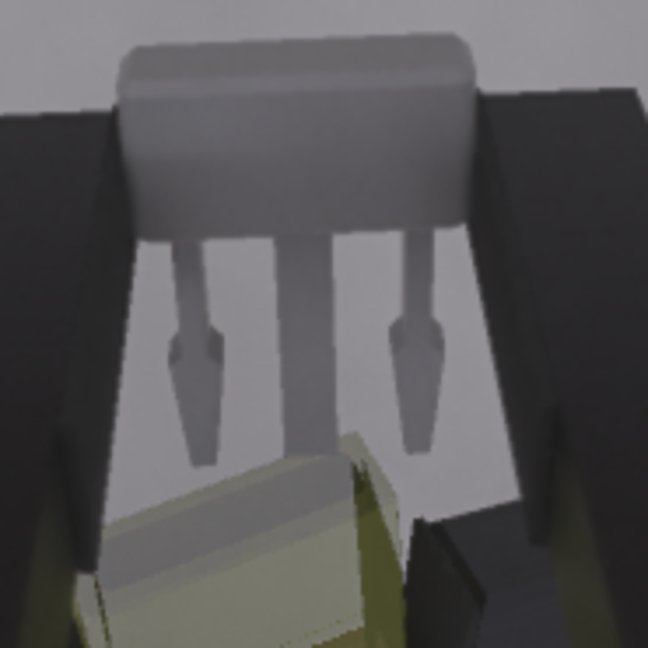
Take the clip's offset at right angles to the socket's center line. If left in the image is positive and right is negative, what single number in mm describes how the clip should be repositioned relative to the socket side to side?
+8.5 mm
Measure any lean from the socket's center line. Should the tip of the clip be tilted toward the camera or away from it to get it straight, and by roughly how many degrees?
Toward the camera, 2°
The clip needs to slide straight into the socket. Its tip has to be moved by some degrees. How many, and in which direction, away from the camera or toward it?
2 degrees, toward the camera.
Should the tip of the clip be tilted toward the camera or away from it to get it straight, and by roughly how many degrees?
Toward the camera, 2°
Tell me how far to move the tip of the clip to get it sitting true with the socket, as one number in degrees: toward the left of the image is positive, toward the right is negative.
-2°
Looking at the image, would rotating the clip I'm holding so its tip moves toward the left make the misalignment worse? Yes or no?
Yes
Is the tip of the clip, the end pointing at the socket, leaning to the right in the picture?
No
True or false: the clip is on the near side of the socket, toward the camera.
False
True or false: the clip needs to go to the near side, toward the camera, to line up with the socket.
True
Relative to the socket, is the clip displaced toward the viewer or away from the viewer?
Away from the viewer
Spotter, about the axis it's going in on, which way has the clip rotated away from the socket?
Clockwise
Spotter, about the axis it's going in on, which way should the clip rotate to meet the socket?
Counterclockwise
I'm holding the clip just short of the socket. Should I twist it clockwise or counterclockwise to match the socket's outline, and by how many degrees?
Counterclockwise, 21 degrees.
